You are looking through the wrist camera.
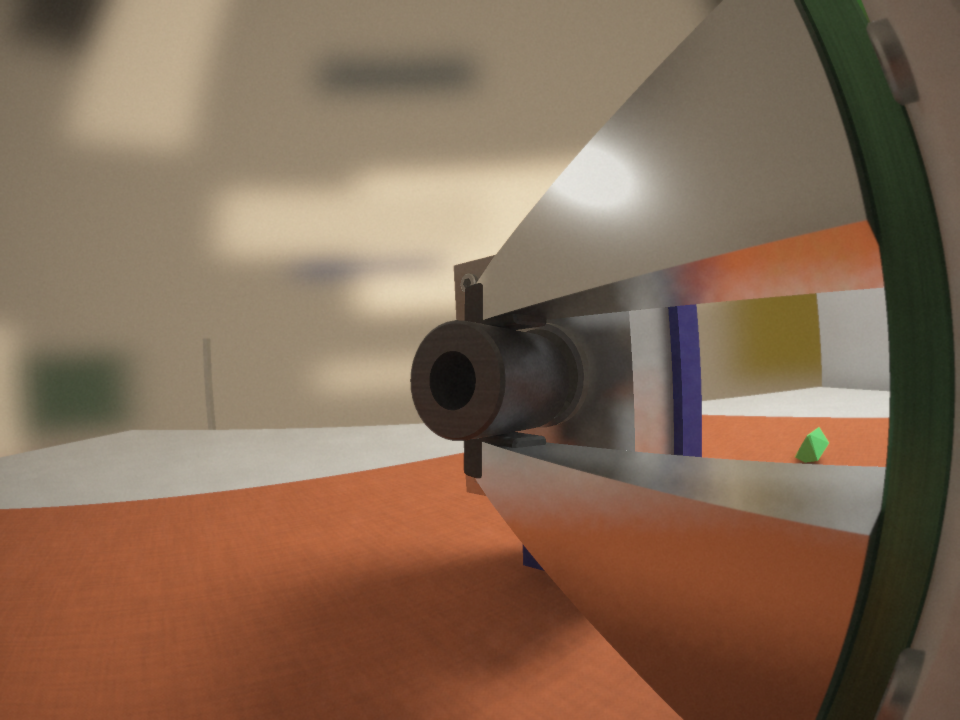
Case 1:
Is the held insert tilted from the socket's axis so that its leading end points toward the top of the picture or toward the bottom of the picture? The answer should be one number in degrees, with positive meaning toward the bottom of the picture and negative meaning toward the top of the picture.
4
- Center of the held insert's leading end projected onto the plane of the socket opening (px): x=539, y=379
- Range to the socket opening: 9.1 cm
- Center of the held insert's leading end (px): x=525, y=381
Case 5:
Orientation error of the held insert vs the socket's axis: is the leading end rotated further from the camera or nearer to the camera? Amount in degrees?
Further, 7°
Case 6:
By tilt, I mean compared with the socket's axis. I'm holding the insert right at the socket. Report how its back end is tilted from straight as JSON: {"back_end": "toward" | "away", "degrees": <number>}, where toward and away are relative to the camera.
{"back_end": "toward", "degrees": 7}
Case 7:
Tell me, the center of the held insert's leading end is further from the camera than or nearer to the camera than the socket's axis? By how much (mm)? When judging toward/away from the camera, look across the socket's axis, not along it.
Nearer, 0.4 mm
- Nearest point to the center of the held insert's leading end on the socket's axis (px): x=523, y=377
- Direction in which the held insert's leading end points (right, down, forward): [0.57, 0.04, 0.82]
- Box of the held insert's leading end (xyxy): [486, 333, 568, 428]
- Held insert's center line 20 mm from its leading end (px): x=462, y=380
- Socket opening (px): x=537, y=375
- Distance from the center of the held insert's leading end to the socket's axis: 0.9 mm
